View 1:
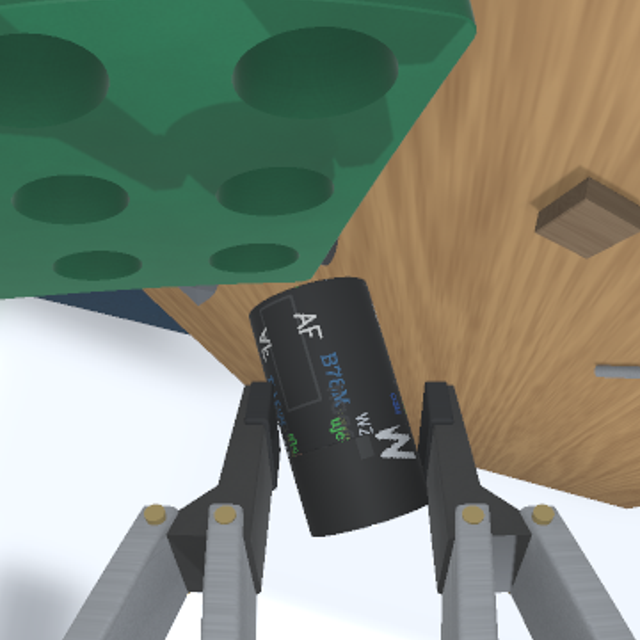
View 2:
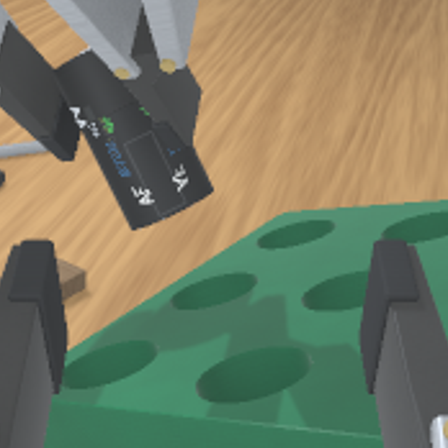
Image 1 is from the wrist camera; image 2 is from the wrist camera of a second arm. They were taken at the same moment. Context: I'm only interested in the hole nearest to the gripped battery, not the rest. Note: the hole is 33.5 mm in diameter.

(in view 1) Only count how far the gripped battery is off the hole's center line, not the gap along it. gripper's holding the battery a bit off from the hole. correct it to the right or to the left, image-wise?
to the left

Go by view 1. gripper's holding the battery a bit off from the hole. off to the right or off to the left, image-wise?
to the right

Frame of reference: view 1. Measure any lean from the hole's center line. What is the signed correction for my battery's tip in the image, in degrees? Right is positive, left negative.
11°
